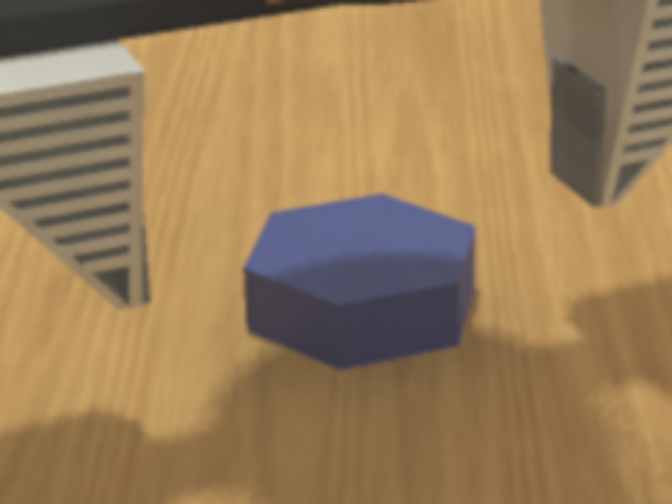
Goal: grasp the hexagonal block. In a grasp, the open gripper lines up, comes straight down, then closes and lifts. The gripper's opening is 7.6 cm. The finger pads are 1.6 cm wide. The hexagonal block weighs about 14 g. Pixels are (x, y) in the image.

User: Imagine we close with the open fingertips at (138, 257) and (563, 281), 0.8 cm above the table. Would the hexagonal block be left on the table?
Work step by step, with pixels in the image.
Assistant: Way in: clear.
The fingers overlap it by 0.5 cm from their tips.
Width at the pads: 3.7 cm
Once gripped, the pads press on it head-on.
Weight: about 14 g
Center of mass: (362, 277), 0.0 cm horizontally from the middle of where it's gripped
The pads can hold that.
Answer: No.
